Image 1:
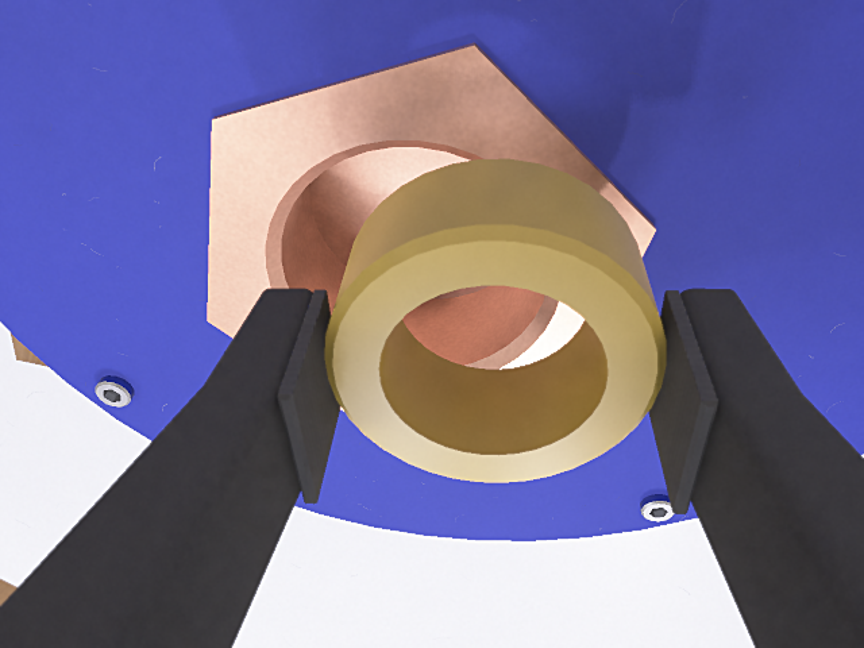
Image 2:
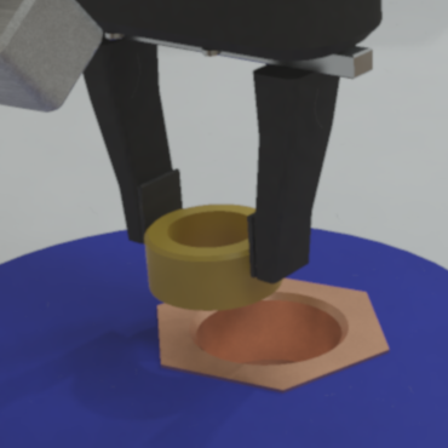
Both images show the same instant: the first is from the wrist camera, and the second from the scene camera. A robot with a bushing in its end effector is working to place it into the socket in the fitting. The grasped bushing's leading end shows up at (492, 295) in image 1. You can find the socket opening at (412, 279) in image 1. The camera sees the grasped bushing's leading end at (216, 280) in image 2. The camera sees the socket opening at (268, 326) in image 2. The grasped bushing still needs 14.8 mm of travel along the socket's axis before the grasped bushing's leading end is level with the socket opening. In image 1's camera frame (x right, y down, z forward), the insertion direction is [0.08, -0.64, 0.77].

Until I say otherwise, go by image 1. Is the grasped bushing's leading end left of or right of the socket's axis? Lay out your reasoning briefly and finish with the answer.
Leading end at (492, 295), socket at (412, 279)
Gap along the axis ≈ 14.8 mm
Pushed straight in, it lands at (494, 236)
Its miss has a component of 76.1 px right
Scale that way ≈ 6.47 px/mm
Offset = 76.1 / 6.47 = 11.8 mm
=> right
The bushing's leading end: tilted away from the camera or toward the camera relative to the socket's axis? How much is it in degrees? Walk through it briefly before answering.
Leading end at (492, 295)
10 mm back along its center line: (492, 343)
If it were straight, that would be at (491, 345)
The difference has a component of 1.7 px toward the camera
At about 6.16 px/mm, that's 1.7 / 6.16 = 0.3 mm
Its tail end leans asin(0.3 / 10) = 2° that way, so its leading end points away from the camera
=> away, 2°
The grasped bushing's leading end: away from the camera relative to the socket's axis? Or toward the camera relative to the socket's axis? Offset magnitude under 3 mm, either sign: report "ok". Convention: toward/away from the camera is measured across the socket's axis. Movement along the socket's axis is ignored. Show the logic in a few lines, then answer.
Image 1: leading end at (492, 295), socket at (412, 279)
Image 2: leading end at (216, 280), socket at (268, 326)
Let g be the gap along the axis, d the offset away from image 1's camera, and s the offset to the right in image 1
s ≈ 11.8 mm
In image 1 it looks 0.3 mm out along the axis: 0.6 g + 0.8 d - 0.07 s = 0.3
In image 2 it looks 14.0 mm out along the axis: 0.89 g + 0.32 d + 0.33 s = 14.0
Solving: g = 14.9 mm, d = -9.7 mm
=> toward
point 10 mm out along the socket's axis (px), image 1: (405, 319)
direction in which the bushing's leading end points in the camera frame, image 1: [0.07, -0.62, 0.78]
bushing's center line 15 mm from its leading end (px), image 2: (212, 233)
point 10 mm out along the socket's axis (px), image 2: (268, 296)
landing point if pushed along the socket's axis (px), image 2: (217, 324)
